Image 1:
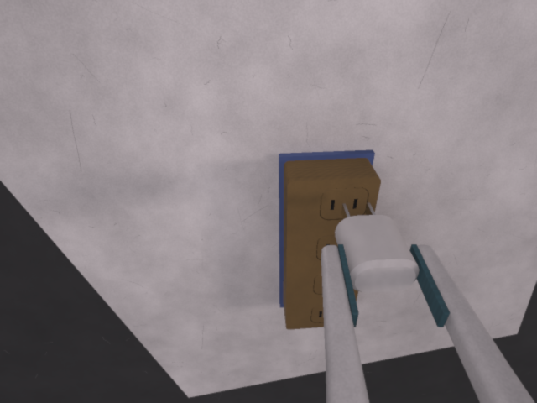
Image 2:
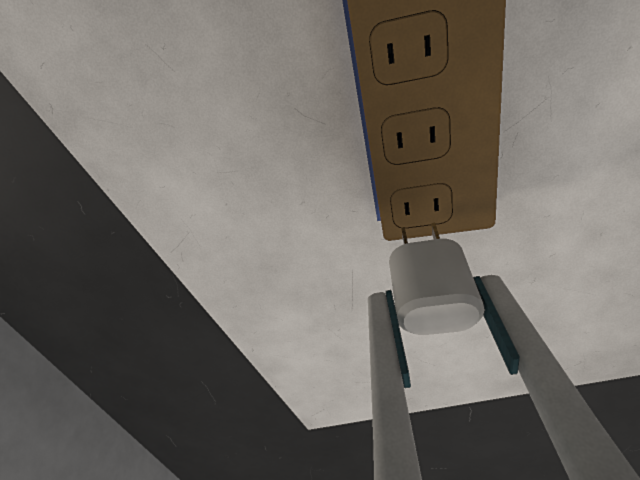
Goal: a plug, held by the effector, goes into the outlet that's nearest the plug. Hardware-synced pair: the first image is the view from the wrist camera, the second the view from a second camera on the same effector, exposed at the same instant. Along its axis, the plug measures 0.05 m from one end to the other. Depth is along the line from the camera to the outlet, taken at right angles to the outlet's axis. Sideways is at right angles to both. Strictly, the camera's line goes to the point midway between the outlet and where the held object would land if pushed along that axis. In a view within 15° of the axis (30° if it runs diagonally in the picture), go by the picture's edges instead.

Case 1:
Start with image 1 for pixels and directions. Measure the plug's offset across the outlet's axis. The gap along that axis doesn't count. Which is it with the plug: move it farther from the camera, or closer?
Move it farther from the camera, 3.4 mm.
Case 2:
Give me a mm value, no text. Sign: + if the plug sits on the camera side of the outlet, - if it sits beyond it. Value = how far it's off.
3.4
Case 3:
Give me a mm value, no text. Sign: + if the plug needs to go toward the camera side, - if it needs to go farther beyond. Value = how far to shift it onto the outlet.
-3.4
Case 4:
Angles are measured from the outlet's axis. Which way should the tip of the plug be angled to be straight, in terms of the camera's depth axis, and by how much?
Toward the camera, 1.9°
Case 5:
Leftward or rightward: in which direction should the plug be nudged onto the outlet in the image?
Leftward
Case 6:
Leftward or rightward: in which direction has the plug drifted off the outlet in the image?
Rightward
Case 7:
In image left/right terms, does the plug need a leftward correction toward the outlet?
Yes
